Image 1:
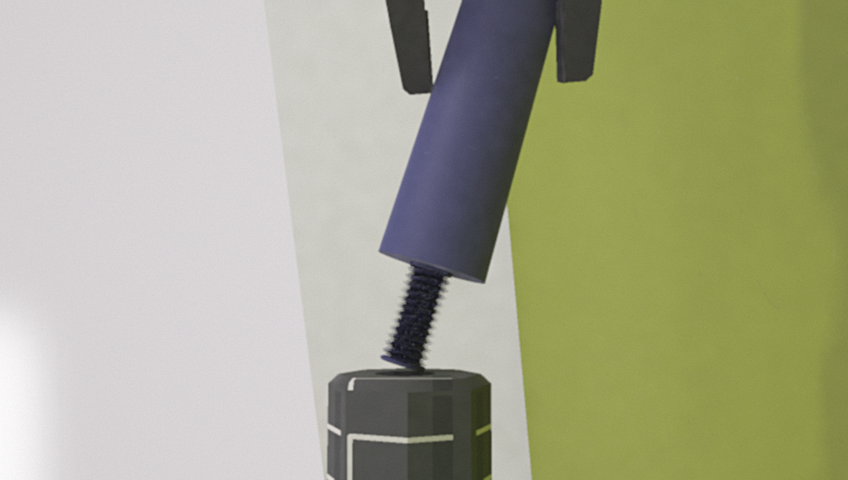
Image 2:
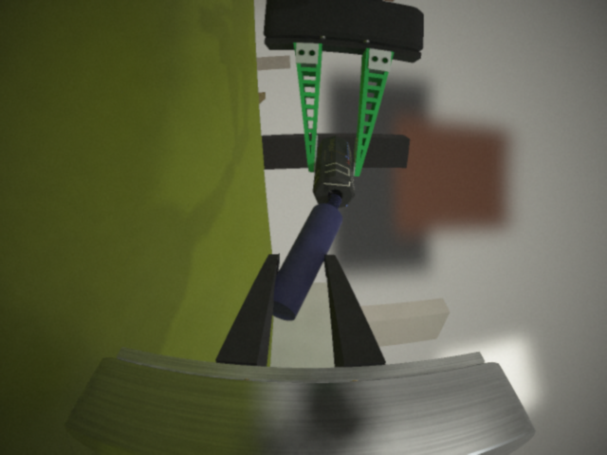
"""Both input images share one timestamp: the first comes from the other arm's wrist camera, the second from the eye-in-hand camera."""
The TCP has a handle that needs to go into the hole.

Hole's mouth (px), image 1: [405, 373]
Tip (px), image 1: [402, 365]
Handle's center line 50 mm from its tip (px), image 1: [470, 137]
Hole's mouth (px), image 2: [334, 195]
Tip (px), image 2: [335, 199]
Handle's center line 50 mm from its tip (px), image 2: [312, 245]
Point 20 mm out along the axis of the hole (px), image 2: [334, 212]
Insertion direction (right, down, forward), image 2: [0.09, -0.70, 0.71]
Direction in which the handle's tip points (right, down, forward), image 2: [0.37, -0.65, 0.66]
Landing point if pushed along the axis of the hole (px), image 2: [335, 198]
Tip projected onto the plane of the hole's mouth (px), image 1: [402, 372]
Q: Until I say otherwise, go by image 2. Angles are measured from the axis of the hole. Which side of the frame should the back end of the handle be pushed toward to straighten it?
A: Right
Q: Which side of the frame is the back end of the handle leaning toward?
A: Left
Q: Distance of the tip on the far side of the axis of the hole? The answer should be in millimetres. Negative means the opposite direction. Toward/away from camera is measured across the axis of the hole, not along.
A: 2.5
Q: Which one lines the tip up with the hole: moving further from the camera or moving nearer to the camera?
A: Nearer
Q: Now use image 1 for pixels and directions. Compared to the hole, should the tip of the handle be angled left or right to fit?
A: Right.
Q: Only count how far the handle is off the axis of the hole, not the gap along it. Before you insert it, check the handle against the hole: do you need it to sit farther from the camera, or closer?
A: Closer
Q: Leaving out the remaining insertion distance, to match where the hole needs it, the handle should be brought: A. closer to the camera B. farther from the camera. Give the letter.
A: A
